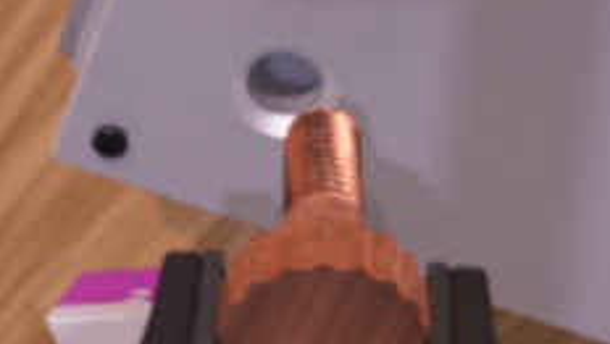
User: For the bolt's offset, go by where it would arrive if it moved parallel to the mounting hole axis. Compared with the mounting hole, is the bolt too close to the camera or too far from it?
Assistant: Too close
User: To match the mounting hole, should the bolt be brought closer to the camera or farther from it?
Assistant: Farther
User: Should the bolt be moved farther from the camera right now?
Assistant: Yes
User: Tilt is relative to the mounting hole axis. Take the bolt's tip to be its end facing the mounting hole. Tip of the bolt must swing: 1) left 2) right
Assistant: 2
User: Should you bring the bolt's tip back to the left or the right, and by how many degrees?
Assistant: The right, 2.3°
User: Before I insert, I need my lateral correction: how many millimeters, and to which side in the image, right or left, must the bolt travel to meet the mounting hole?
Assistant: 4.4 mm, left
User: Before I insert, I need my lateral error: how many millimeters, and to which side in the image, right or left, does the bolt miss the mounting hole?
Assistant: 4.4 mm, right
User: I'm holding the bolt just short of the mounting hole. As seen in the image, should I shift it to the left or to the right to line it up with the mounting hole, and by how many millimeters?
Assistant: To the left, 4.4 mm
